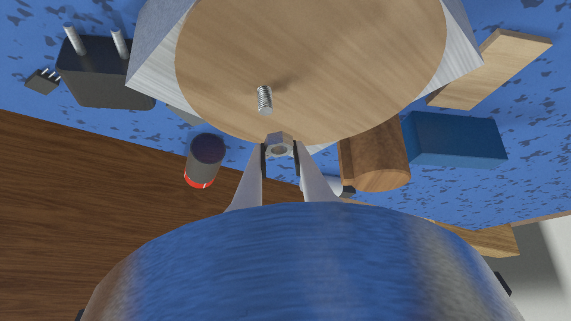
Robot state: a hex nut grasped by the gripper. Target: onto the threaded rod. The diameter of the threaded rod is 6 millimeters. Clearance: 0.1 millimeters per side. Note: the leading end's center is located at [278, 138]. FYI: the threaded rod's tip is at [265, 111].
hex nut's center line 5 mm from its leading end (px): [279, 150]
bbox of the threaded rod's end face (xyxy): [258, 107, 273, 116]
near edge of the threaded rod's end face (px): [265, 107]
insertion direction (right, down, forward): [-0.08, -0.88, 0.47]
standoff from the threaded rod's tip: 13.6 mm
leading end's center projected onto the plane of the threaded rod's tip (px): [275, 109]
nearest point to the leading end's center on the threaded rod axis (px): [267, 140]
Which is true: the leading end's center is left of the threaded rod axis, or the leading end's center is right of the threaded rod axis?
right
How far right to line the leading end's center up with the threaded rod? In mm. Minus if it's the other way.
-4.0
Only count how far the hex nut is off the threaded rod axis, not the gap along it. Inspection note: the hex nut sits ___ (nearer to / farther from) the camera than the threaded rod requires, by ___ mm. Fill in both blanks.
Nearer to, 1.1 mm
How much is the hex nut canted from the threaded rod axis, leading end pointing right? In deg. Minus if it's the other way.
0
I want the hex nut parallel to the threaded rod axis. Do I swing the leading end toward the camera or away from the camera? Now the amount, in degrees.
0°
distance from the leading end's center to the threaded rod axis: 4.1 mm
